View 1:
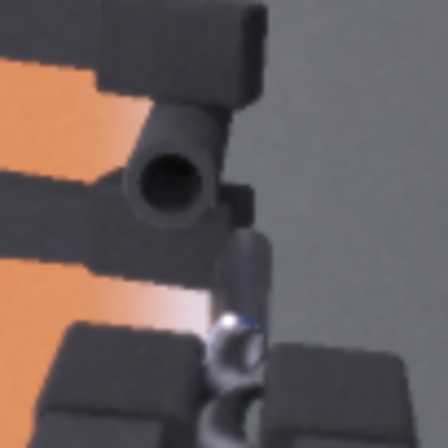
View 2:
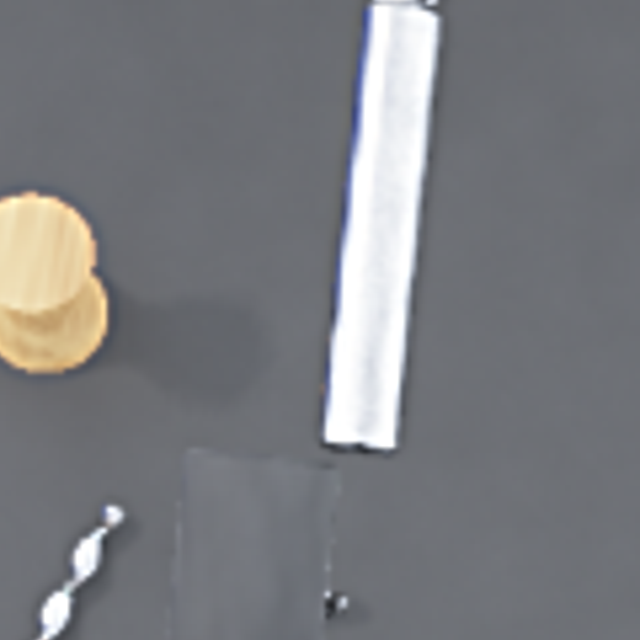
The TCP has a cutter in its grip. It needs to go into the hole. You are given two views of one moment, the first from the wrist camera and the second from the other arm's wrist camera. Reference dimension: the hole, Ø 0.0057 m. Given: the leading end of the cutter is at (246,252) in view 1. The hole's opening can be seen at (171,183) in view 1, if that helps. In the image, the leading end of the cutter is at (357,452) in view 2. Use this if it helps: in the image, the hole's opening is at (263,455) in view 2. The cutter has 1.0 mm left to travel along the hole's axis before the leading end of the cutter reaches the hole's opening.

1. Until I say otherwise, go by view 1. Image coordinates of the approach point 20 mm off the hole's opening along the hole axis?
(153,242)
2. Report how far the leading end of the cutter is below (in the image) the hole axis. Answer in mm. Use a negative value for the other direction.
+6.3
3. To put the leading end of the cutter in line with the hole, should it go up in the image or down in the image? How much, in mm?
up, 6.3 mm
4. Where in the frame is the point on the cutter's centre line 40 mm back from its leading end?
(230,409)
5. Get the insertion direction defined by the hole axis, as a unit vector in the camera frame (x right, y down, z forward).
[-0.07, -0.31, 0.95]
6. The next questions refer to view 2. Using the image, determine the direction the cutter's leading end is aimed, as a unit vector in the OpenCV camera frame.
[-0.10, 0.99, 0.01]
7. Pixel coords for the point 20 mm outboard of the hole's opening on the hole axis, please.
(299,103)
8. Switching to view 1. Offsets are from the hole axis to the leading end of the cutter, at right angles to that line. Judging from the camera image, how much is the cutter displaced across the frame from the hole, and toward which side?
6.7 mm toward the right
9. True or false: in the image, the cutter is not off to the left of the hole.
True
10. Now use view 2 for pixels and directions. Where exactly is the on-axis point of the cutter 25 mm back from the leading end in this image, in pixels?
(400,40)
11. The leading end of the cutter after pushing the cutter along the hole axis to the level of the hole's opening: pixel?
(355,469)
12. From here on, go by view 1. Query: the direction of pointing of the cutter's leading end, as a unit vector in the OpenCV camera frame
[-0.07, -0.31, 0.95]
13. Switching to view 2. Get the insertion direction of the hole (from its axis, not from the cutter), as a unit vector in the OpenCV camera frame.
[-0.10, 0.99, 0.01]
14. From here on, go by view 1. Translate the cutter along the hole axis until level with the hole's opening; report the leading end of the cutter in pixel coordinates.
(247,249)
